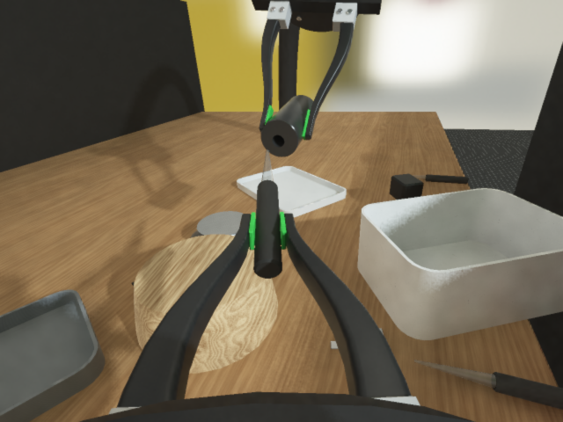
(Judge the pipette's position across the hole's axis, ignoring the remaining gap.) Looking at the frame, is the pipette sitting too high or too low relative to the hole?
Too high

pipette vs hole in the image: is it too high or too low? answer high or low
high

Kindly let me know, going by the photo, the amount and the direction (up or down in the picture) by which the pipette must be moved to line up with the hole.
Down, 5 mm

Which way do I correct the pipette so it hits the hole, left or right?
left

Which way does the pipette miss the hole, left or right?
right

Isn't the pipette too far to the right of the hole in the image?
Yes

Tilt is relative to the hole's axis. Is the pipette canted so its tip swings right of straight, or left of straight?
Left

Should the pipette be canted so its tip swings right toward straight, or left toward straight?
Right

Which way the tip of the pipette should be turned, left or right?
It should be turned to the right.
